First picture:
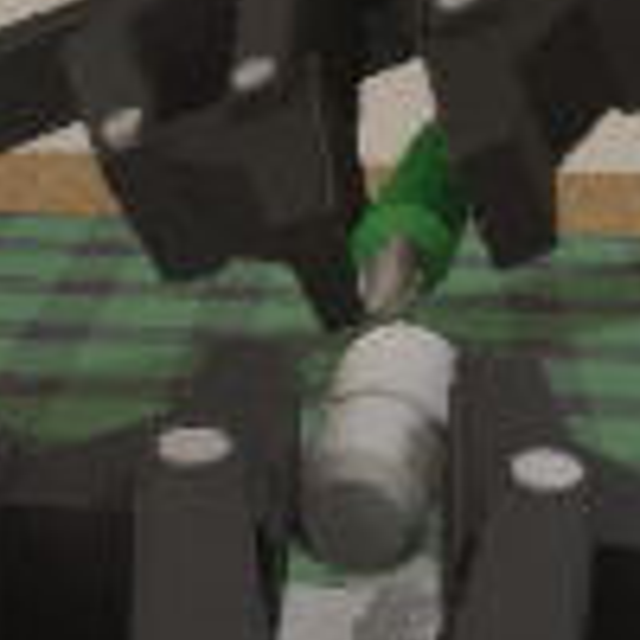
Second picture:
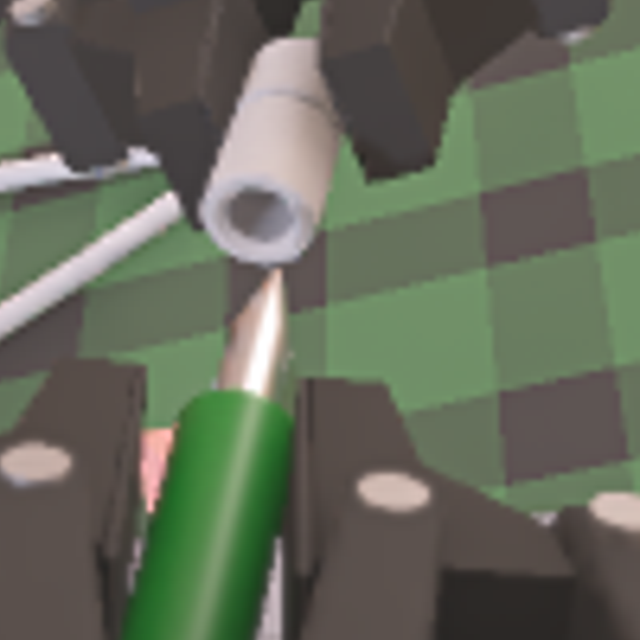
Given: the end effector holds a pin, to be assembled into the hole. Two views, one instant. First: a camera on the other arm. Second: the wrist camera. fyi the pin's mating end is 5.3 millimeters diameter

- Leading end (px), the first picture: (372, 312)
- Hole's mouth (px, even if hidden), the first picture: (404, 380)
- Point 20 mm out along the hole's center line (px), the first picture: (436, 288)
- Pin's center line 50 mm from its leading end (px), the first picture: (444, 168)
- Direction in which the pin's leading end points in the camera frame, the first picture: [-0.13, 0.30, -0.95]
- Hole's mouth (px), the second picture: (257, 222)
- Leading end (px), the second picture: (276, 271)
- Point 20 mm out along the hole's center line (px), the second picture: (209, 372)
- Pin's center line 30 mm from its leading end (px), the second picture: (209, 552)
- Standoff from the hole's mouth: 9.8 mm
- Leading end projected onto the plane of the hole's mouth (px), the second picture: (298, 201)
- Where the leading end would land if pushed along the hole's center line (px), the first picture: (352, 359)

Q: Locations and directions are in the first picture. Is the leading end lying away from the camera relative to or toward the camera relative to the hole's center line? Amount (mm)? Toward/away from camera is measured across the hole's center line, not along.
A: Toward, 0.1 mm

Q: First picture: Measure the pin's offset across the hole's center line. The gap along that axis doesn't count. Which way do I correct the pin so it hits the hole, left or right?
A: right

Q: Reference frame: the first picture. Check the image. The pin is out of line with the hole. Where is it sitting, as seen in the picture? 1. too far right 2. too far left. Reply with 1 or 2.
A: 2

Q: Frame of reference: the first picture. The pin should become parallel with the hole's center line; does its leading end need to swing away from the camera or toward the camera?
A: Away

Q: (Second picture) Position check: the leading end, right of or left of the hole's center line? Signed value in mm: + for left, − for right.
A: -2.9

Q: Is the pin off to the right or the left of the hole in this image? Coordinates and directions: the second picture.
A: The right
